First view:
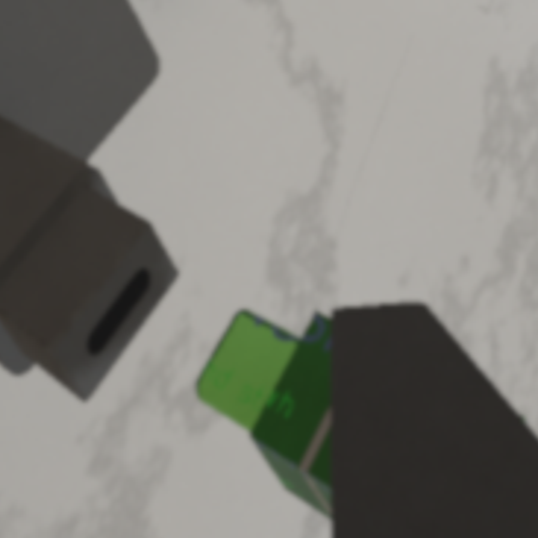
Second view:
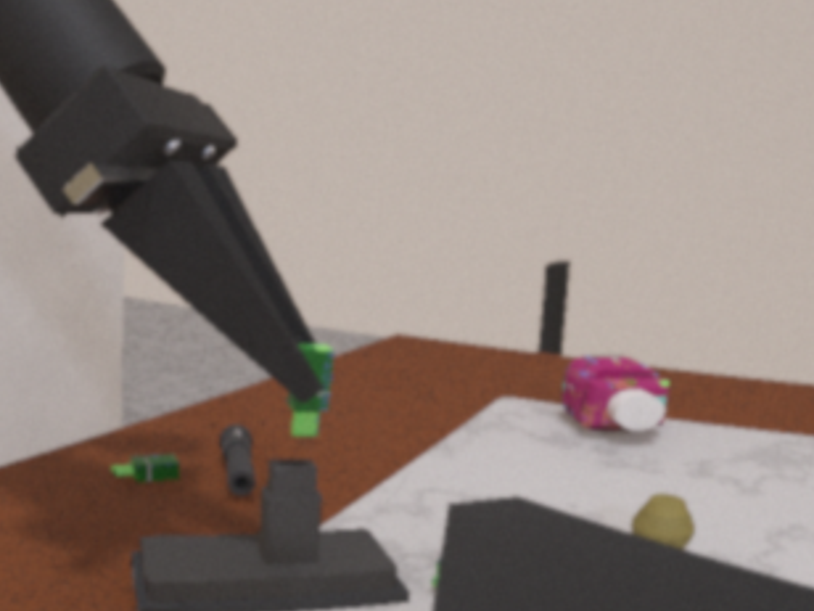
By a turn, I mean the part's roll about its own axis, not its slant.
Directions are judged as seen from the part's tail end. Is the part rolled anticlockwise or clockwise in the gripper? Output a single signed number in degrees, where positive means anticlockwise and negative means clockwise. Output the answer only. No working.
+29
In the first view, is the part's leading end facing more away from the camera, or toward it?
Away
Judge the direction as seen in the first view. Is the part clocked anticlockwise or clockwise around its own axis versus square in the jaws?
Anticlockwise
